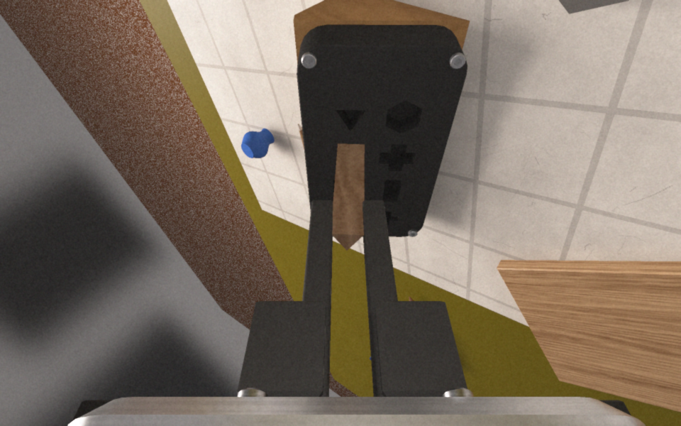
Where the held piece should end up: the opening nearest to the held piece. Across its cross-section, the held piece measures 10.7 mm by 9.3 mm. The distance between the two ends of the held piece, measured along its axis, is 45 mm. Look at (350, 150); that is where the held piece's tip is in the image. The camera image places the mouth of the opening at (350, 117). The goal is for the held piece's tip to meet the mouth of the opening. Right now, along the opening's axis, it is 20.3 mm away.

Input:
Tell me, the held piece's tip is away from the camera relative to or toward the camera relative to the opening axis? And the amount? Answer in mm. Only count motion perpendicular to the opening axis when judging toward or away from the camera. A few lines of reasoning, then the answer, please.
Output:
Leading end at (350, 150), opening at (350, 117)
Gap along the axis ≈ 20.3 mm
Pushed straight in, it lands at (350, 120)
Its miss has a component of 2.4 px away from the camera
Scale that way ≈ 1.91 px/mm
Offset = 2.4 / 1.91 = 1.3 mm
Answer: 1.3 mm away
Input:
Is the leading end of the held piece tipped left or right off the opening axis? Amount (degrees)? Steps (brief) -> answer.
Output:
Leading end at (350, 150)
30 mm back along its center line: (348, 205)
If it were straight, that would be at (352, 205)
The difference has a component of 3.4 px left
At about 2.83 px/mm, that's 3.4 / 2.83 = 1.2 mm
Its back end leans asin(1.2 / 30) = 2° that way, so its leading end points right
Answer: 2° right
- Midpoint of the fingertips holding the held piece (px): (347, 209)
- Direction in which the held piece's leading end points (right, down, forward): [0.05, -0.77, 0.64]
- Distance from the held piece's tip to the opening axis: 1.3 mm
